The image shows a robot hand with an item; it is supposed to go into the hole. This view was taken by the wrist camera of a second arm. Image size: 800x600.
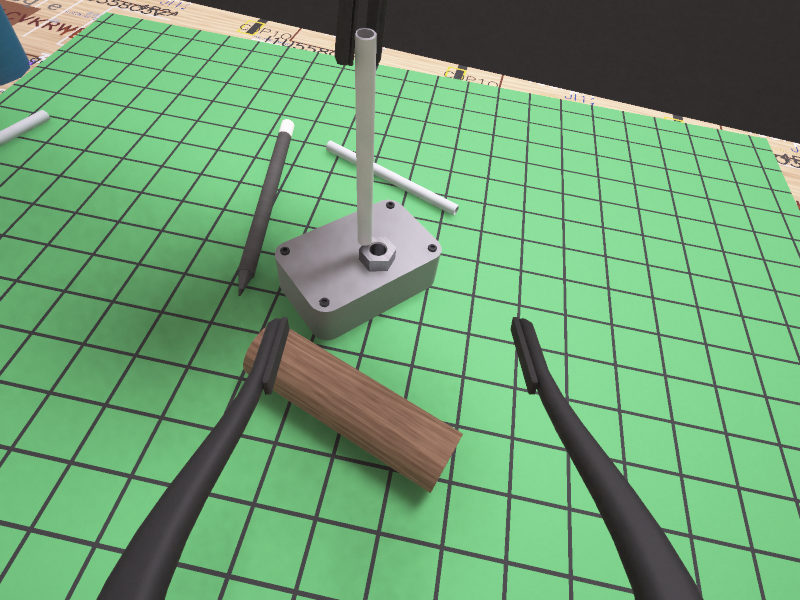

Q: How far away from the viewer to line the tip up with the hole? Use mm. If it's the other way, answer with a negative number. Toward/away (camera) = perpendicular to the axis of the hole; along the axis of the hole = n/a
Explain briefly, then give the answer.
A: Tip at (364, 240), hole at (377, 248)
Gap along the axis ≈ 2.8 mm
Pushed straight in, it lands at (364, 244)
Its miss has a component of 3.3 px away from the viewer
Scale that way ≈ 1.63 px/mm
Offset = 3.3 / 1.63 = 2.0 mm
Final answer: -2.0
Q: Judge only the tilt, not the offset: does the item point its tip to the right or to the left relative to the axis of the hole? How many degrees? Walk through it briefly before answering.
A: Tip at (364, 240)
50 mm back along its center line: (365, 150)
If it were straight, that would be at (369, 146)
The difference has a component of 3.9 px to the left
At about 2.75 px/mm, that's 3.9 / 2.75 = 1.4 mm
Its top leans asin(1.4 / 50) = 2° that way, so its tip points to the right
Final answer: 2 deg right
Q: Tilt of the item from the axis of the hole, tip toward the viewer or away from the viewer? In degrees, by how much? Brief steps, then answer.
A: Tip at (364, 240)
50 mm back along its center line: (365, 150)
If it were straight, that would be at (369, 146)
The difference has a component of 4.4 px toward the viewer
At about 1.7 px/mm, that's 4.4 / 1.7 = 2.6 mm
Its top leans asin(2.6 / 50) = 3° that way, so its tip points away from the viewer
Final answer: 3 deg away
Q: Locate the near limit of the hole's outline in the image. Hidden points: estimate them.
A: (377, 254)
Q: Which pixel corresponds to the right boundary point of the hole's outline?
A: (386, 249)
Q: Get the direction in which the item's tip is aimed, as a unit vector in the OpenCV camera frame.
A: [-0.06, 0.55, 0.83]
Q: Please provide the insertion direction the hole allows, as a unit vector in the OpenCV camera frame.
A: [-0.09, 0.59, 0.80]
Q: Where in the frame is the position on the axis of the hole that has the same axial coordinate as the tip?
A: (378, 244)
